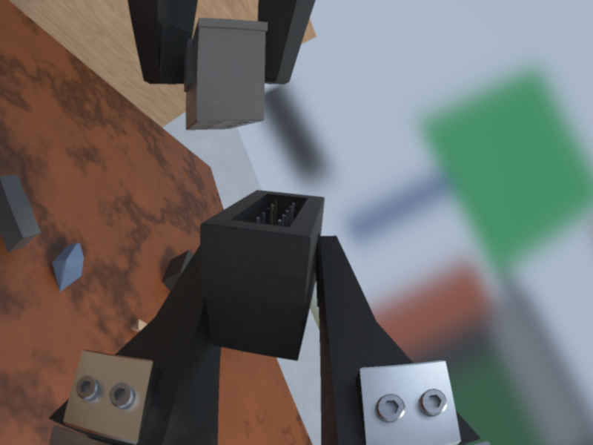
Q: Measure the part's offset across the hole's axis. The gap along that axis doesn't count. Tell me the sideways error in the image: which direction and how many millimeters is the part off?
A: Left, 17.9 mm
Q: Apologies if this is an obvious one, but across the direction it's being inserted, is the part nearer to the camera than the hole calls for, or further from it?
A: nearer
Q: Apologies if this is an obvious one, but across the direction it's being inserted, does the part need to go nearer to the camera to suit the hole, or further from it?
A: further
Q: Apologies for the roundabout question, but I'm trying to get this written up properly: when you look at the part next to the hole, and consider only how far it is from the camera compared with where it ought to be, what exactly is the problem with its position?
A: It's too close to the camera
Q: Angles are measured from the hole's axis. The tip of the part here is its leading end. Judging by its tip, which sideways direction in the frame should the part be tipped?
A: Left
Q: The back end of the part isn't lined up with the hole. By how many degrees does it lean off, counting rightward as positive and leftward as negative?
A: -4°
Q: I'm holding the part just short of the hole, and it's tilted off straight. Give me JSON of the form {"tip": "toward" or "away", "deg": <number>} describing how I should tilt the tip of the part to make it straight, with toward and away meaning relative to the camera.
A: {"tip": "away", "deg": 2}
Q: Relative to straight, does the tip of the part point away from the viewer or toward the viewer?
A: toward
